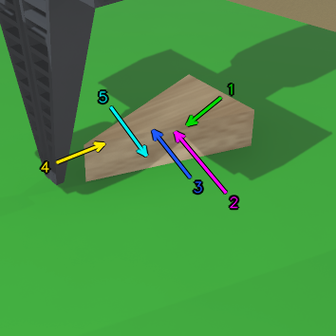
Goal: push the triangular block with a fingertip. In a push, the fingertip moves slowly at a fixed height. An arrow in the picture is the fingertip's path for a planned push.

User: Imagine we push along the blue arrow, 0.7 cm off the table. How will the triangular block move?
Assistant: It slides, and turns clockwise by about 40° (seen from above).

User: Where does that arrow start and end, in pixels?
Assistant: From (189, 177) to (153, 131)
